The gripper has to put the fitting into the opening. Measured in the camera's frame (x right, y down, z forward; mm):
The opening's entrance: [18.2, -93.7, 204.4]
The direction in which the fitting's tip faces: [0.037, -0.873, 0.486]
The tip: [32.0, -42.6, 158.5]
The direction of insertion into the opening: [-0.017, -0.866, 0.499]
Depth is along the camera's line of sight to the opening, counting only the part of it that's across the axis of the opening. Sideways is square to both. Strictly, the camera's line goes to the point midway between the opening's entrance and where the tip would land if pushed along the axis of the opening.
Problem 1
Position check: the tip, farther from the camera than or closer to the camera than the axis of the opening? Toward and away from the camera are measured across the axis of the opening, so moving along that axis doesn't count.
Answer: closer
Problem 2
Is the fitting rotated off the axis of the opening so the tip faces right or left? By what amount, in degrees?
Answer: right, 3°
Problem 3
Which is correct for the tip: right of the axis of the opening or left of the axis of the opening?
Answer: right
